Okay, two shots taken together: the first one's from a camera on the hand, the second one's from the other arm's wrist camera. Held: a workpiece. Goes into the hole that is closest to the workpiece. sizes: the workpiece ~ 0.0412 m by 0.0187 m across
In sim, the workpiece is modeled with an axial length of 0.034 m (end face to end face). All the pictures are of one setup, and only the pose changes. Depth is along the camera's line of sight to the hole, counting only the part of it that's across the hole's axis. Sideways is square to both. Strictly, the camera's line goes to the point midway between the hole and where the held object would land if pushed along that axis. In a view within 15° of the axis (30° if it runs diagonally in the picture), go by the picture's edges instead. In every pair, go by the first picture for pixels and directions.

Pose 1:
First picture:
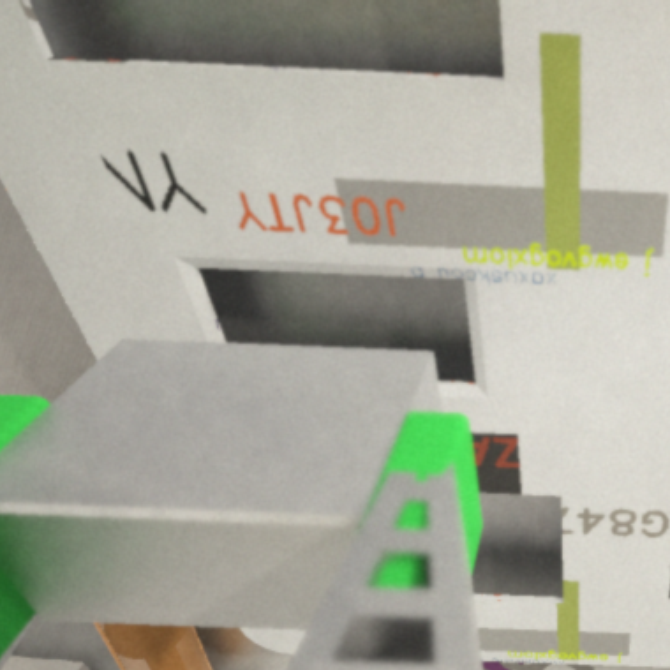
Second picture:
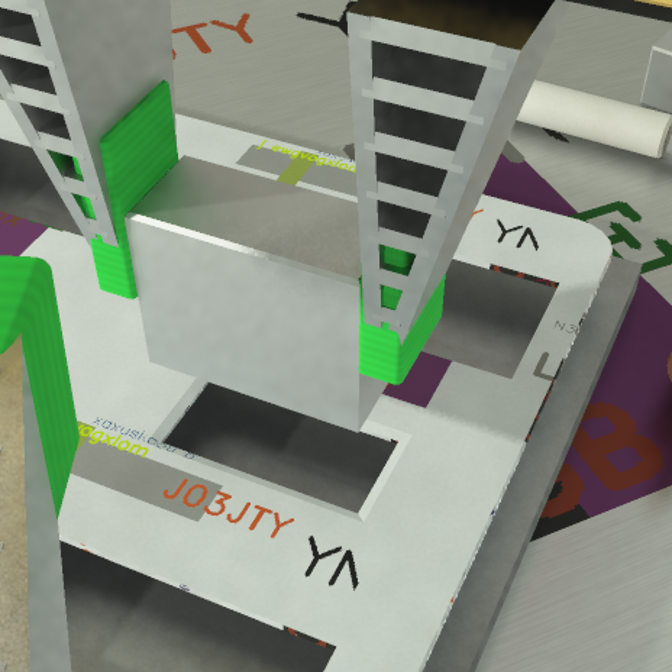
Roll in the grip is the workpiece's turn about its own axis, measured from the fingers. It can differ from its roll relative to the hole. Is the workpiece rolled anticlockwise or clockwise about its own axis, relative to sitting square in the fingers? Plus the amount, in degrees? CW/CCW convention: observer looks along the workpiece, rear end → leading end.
0°
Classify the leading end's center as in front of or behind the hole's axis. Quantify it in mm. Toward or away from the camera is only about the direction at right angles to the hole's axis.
0.0 mm
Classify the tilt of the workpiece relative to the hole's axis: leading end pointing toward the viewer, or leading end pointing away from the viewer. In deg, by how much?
0°
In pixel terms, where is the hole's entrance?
(342, 332)
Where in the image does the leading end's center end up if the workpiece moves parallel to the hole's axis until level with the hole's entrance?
(342, 332)

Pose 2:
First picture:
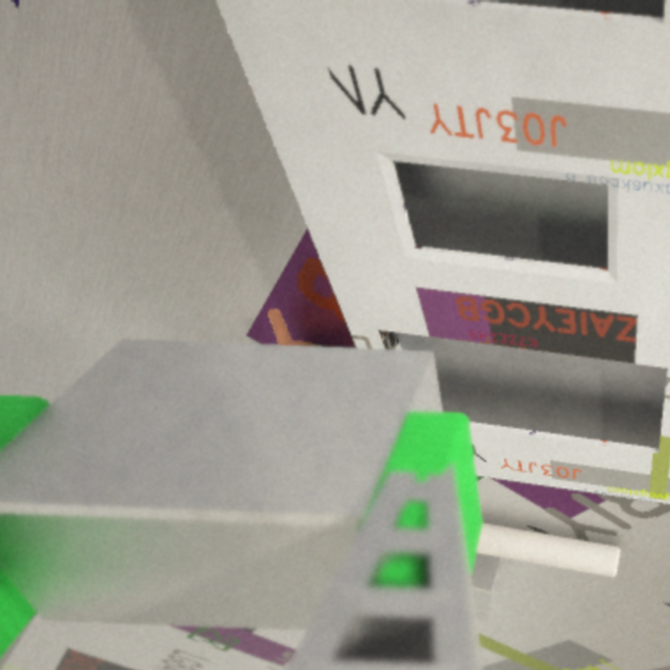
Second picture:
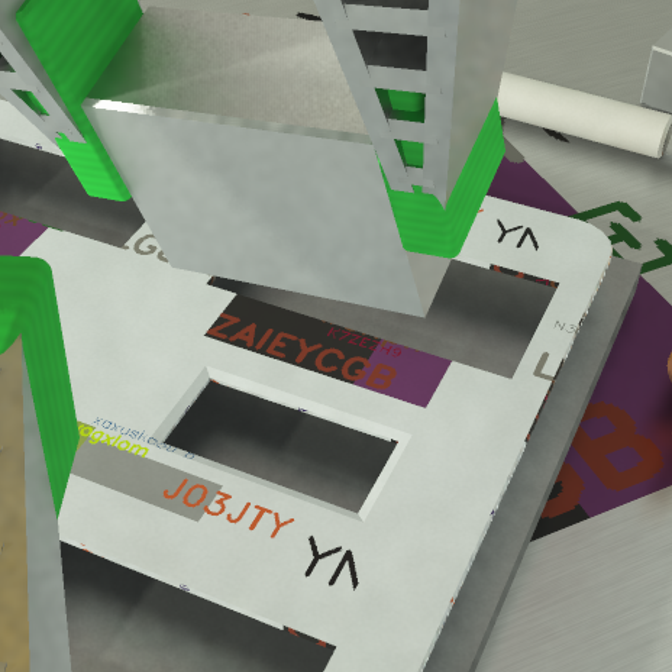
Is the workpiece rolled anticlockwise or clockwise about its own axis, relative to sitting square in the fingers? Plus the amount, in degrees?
0°
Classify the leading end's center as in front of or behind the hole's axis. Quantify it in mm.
0.8 mm in front
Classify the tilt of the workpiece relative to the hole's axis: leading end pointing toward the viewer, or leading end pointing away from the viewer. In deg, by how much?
17° away
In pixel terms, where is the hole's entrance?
(503, 221)
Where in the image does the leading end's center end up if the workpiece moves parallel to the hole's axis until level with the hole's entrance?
(426, 170)

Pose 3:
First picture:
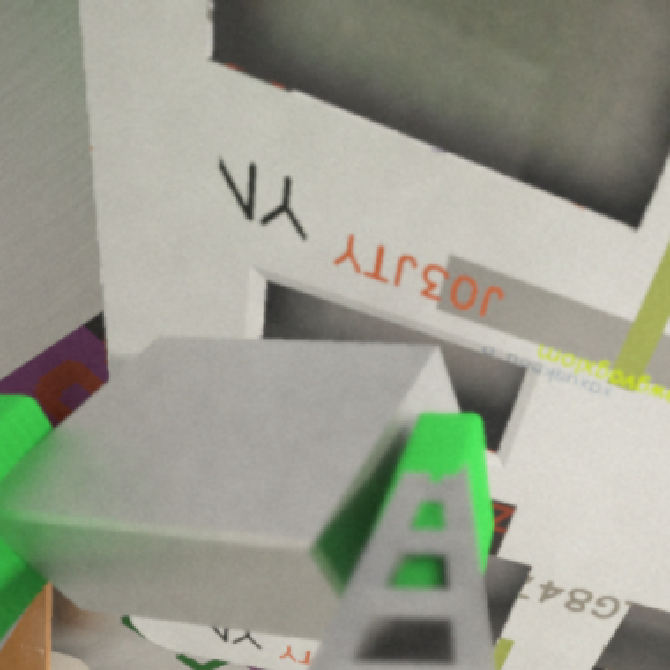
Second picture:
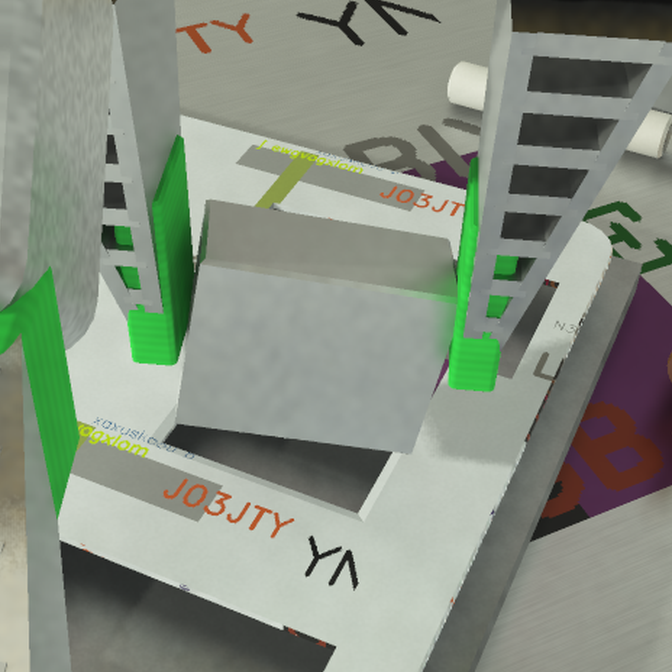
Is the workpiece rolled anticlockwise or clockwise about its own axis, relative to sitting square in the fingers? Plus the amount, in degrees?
7° anticlockwise
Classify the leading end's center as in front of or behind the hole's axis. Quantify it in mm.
4.0 mm in front
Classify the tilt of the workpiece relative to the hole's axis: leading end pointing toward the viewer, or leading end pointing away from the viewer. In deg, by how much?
13° toward
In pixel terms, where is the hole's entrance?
(390, 378)
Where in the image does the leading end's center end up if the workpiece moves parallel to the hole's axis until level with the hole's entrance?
(356, 337)

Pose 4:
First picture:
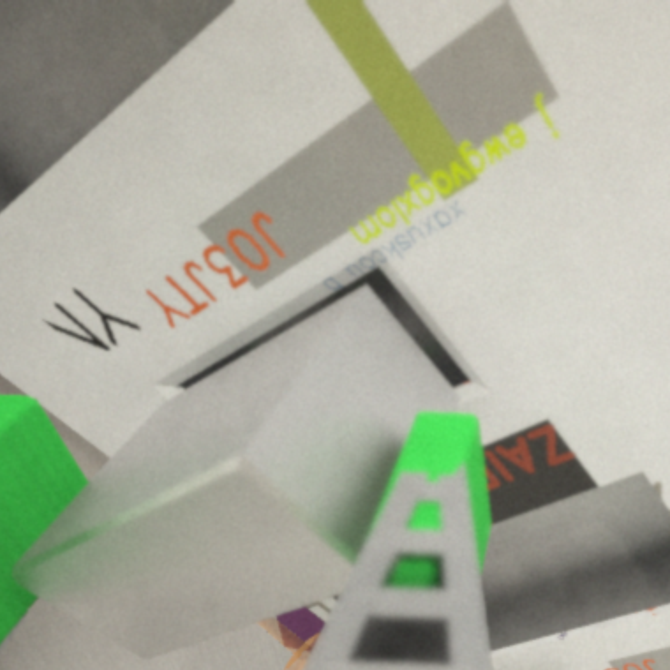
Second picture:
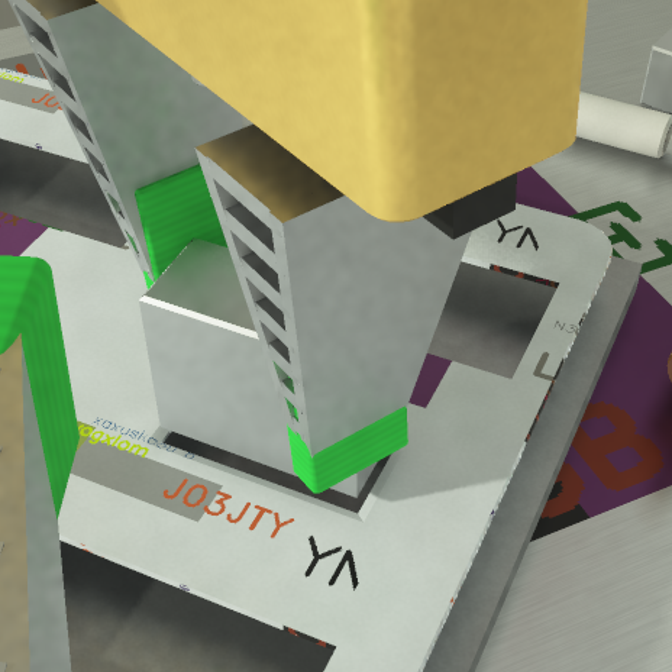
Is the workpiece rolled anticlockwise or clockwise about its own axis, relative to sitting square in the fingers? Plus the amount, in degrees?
31° anticlockwise
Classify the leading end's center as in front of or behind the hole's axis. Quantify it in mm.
0.1 mm in front
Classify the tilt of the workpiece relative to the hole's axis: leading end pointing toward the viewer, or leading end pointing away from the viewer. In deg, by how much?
0°
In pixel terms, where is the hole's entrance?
(317, 387)
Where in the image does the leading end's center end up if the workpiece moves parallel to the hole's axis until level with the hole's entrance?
(316, 387)

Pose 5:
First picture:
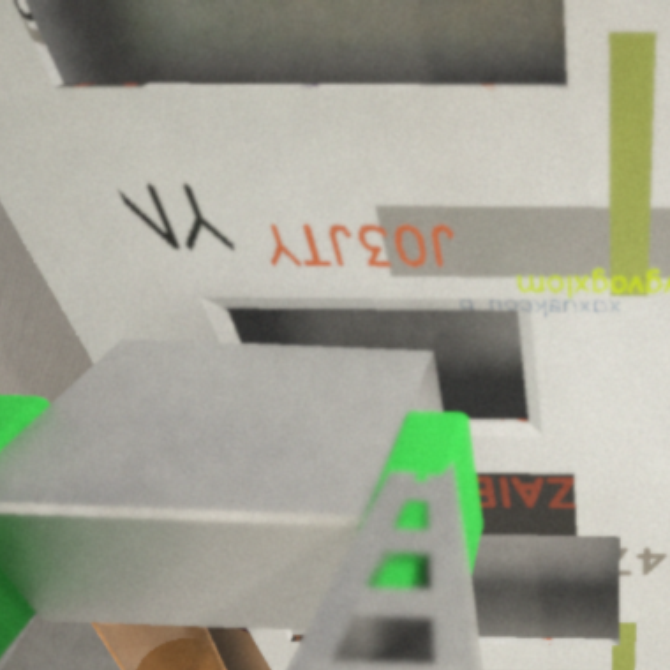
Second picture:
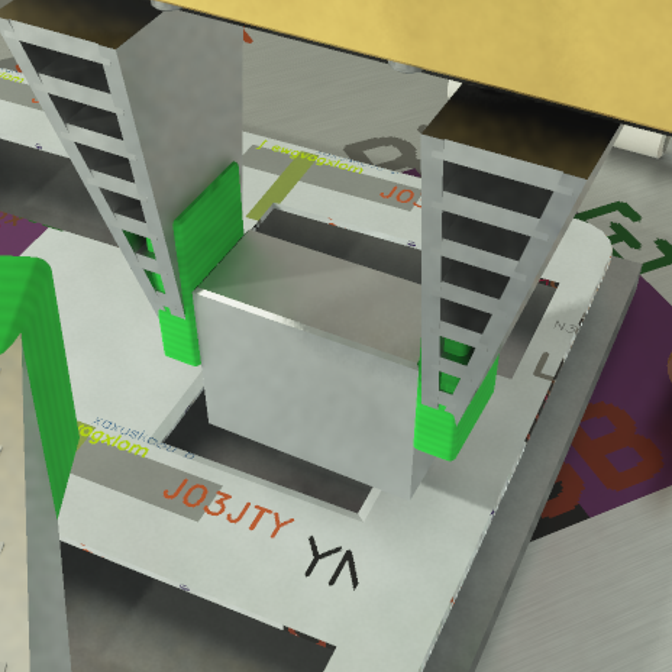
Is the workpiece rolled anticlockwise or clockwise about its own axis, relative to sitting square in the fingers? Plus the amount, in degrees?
0°
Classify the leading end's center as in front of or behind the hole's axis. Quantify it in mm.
6.8 mm behind
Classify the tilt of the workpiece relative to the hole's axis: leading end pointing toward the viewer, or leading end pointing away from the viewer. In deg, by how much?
0°
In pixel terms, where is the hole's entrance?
(383, 372)
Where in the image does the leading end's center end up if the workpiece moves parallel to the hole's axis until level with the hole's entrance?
(315, 375)
